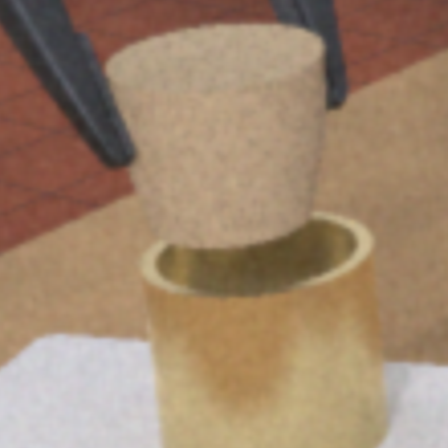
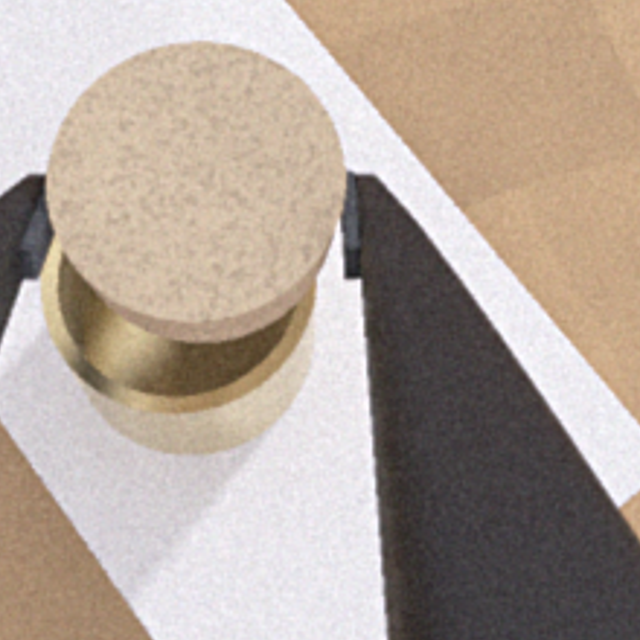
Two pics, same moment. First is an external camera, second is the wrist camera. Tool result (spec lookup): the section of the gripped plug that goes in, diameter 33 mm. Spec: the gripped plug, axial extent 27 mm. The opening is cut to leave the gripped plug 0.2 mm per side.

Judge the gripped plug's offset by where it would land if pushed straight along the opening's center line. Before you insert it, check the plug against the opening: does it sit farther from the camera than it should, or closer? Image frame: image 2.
Farther
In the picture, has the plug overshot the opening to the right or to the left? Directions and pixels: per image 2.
It has overshot to the right.
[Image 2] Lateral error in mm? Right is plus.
4.9 mm
